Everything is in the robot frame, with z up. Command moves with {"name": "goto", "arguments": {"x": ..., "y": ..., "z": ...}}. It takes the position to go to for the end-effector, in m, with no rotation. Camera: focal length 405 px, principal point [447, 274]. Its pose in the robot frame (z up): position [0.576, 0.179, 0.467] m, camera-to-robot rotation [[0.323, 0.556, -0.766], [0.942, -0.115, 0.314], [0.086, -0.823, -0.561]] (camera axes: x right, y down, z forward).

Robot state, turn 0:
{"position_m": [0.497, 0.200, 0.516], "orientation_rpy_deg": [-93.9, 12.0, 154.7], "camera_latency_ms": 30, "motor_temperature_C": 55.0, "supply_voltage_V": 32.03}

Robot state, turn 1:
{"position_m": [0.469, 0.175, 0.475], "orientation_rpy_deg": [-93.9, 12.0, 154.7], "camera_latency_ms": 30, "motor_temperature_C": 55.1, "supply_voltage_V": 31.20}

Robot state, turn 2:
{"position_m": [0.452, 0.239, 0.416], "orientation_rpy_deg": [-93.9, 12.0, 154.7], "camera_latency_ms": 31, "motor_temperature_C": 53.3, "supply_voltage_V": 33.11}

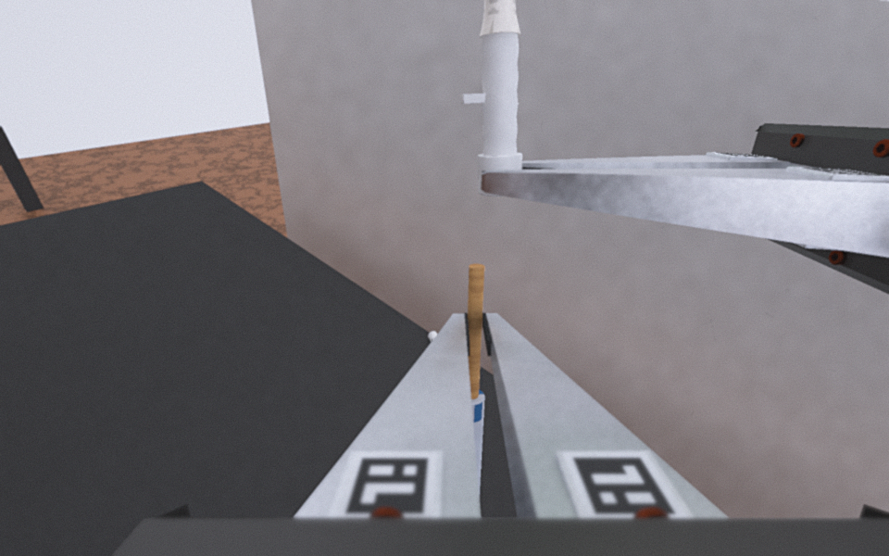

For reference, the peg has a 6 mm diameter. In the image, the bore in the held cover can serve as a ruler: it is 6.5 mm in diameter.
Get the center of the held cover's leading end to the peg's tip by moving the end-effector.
{"name": "goto", "arguments": {"x": 0.455, "y": 0.233, "z": 0.388}}

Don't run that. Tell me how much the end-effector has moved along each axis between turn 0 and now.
[-0.045, 0.039, -0.100]

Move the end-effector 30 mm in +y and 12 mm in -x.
{"name": "goto", "arguments": {"x": 0.440, "y": 0.269, "z": 0.416}}

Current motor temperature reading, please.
53.3 C
